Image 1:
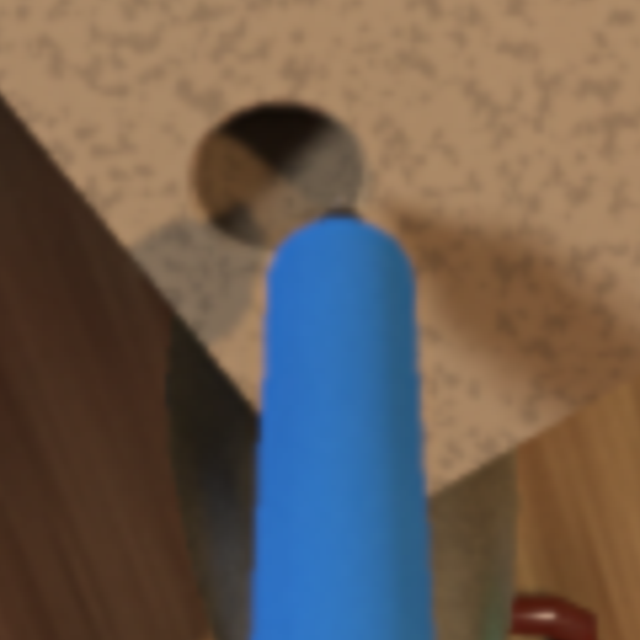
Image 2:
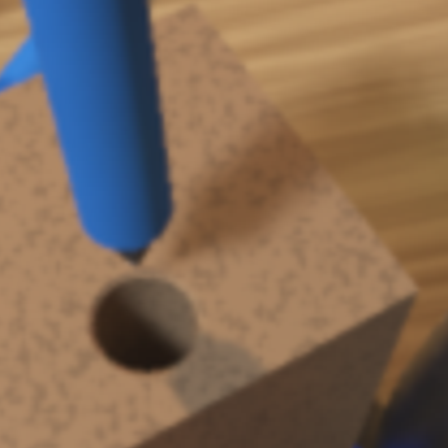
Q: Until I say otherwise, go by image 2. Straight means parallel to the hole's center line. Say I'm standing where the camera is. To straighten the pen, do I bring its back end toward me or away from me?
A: Away
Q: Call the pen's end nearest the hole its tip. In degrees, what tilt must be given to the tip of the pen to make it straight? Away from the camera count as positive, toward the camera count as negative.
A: -3°
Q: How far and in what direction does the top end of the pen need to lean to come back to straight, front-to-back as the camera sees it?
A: 3° away from the camera
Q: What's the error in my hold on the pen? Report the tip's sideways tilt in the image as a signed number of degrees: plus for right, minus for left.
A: 5°
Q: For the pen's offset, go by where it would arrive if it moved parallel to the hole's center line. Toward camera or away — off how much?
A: 3.9 mm away from the camera.
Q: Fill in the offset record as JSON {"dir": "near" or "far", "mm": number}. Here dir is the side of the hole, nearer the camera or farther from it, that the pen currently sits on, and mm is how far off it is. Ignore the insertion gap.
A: {"dir": "far", "mm": 3.9}
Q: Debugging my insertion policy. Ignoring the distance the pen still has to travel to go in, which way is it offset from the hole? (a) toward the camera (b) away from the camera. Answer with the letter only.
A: b
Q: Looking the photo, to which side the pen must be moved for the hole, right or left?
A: Right
